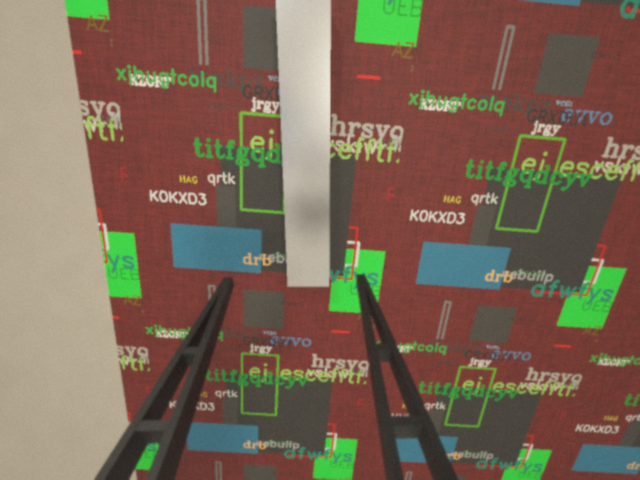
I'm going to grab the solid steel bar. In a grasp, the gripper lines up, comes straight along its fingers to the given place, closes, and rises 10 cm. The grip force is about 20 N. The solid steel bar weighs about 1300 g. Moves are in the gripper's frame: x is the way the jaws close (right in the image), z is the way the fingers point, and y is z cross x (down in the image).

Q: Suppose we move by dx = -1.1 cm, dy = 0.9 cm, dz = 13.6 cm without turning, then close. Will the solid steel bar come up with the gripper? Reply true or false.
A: false
